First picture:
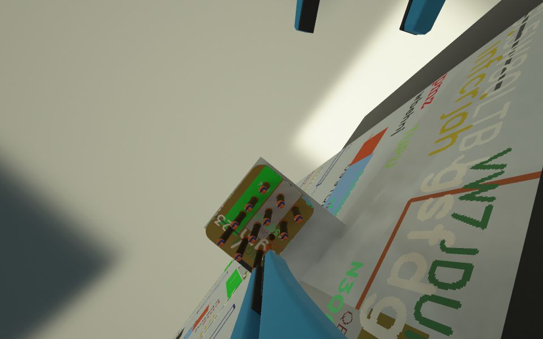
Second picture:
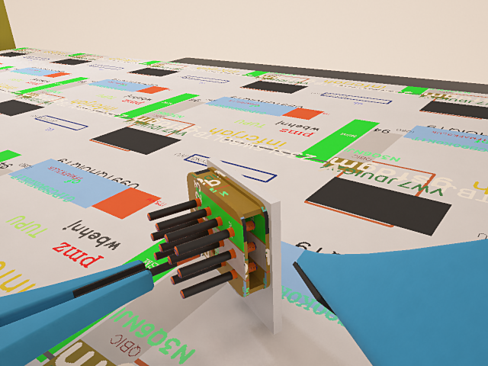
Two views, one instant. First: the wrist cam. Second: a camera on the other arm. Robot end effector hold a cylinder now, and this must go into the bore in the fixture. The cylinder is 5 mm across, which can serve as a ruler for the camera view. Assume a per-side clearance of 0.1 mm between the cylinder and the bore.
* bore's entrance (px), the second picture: (212,250)
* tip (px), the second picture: (199,252)
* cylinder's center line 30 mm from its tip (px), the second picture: (154,271)
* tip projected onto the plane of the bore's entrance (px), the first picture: (269,243)
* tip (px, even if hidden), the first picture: (269,246)
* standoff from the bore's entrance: 7.3 mm
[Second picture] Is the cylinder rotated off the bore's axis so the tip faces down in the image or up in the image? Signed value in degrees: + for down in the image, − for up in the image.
-2.6
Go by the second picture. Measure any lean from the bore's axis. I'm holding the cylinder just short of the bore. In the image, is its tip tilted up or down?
Up
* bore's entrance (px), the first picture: (271,237)
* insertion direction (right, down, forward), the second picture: [0.86, -0.25, 0.44]
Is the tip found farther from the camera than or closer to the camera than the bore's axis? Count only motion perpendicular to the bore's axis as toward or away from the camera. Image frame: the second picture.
farther
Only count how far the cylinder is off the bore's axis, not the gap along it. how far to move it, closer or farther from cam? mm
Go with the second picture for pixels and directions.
closer, 4.5 mm
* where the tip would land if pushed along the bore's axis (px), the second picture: (209,249)
